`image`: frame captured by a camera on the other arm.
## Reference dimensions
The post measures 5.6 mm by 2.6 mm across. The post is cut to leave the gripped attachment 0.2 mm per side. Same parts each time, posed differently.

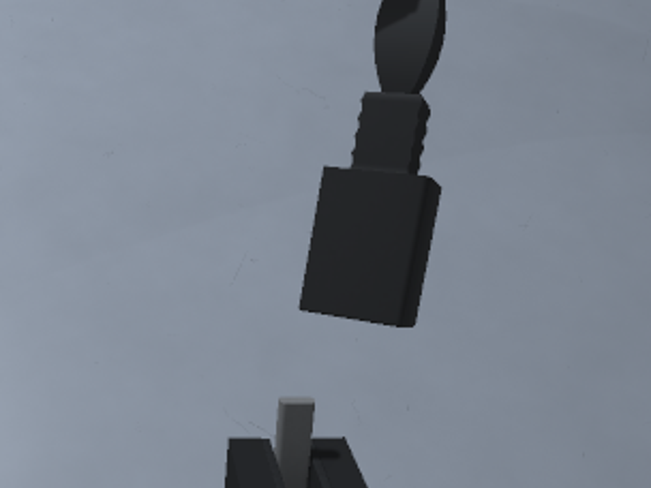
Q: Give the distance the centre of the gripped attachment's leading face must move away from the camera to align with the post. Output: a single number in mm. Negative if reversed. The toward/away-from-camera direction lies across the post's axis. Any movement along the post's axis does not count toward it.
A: -4.8

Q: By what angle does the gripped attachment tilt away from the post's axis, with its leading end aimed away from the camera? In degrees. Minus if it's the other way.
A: -16

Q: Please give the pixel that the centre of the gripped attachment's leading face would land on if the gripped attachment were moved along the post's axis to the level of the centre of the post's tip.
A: (349, 393)

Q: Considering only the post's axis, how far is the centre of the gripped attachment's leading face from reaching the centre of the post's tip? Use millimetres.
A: 12.4 mm

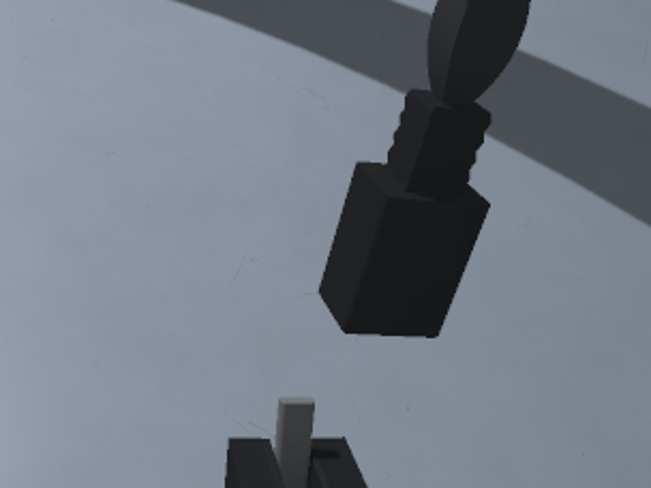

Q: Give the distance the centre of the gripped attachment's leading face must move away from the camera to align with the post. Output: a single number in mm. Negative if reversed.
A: -5.3

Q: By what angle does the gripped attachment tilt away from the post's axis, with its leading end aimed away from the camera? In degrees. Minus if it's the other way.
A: 10

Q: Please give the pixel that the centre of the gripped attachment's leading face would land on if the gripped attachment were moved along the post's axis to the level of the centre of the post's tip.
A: (366, 394)

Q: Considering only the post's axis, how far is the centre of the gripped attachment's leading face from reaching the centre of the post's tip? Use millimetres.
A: 13.2 mm

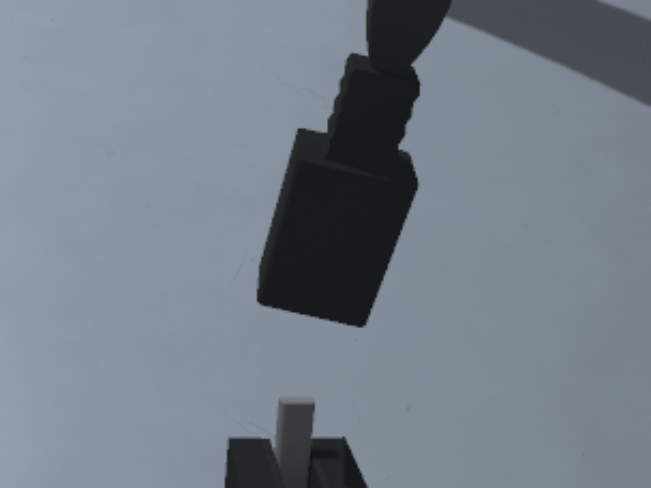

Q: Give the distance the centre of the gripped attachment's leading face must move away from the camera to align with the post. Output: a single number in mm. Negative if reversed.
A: 2.4

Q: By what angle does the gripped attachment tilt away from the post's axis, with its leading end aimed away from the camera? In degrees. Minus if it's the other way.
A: 12

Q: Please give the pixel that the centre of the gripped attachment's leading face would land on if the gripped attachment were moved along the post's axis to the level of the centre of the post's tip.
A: (299, 406)

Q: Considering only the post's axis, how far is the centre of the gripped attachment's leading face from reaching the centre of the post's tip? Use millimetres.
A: 17.6 mm
